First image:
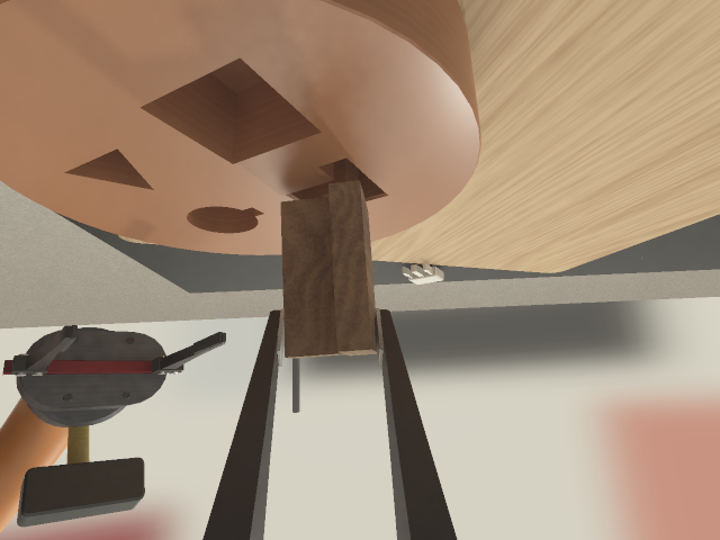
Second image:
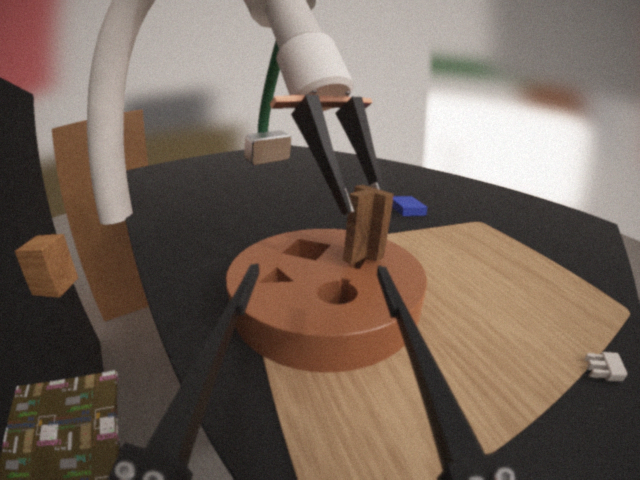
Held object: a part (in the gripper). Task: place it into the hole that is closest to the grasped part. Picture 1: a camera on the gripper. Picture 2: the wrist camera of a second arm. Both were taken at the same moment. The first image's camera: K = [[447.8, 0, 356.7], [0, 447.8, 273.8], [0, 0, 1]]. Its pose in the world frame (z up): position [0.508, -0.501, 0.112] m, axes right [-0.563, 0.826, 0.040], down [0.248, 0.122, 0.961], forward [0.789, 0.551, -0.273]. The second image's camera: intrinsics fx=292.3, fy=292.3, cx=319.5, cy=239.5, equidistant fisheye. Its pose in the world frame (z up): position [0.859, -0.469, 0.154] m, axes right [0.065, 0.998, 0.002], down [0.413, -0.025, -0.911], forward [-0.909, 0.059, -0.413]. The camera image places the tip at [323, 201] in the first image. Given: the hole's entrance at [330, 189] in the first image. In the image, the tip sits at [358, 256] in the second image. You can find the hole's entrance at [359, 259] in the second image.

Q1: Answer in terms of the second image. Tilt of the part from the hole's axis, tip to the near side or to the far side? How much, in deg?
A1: 1 deg to the far side

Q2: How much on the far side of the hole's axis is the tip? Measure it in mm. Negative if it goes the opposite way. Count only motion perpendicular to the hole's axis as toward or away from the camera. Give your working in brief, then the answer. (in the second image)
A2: The second image: tip at [358, 256], hole at [359, 259]
The first image: tip at [323, 201], hole at [330, 189]
Let g be the gap along the axis, d the offset away from the second image's camera, and s the offset to the right in the second image
s ≈ -0.7 mm
In the second image it looks 2.3 mm out along the axis: 0.88 g + 0.47 d = 2.3
In the first image it looks 4.5 mm out along the axis: 0.89 g - 0.32 d + 0.31 s = 4.5
Solving: g = 4.2 mm, d = -3.0 mm
So: -3.0

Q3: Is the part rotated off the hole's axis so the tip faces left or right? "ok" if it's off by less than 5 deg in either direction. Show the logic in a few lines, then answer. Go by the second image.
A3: Tip at [358, 256]
50 mm back along its center line: [365, 200]
If it were straight, that would be at [362, 200]
The difference has a component of 3.4 px right
At about 1.27 px/mm, that's 3.4 / 1.27 = 2.7 mm
Its rear end leans asin(2.7 / 50) = 3° that way, so its tip points left
So: ok

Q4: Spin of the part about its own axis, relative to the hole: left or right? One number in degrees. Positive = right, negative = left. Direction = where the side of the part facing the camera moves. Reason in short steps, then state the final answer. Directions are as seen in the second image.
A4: Across its tip, its midline runs from [345, 250] to [373, 263]
Matched to the hole, that would run from [341, 252] to [376, 260]
So it's rolled about 21° left
So: -21

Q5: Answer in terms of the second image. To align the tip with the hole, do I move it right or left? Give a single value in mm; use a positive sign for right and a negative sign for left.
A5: 0.7
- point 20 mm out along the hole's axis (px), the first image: [331, 239]
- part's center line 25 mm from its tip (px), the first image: [327, 265]
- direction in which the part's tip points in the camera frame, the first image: [-0.06, -0.97, 0.22]
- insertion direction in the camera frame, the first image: [-0.04, -0.96, 0.27]
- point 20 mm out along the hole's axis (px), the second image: [360, 238]
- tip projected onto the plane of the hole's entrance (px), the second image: [358, 260]
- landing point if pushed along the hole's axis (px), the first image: [323, 191]

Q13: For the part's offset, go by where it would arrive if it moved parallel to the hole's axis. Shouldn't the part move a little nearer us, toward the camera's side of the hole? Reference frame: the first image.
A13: Yes

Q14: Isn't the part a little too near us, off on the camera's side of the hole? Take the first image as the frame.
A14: No
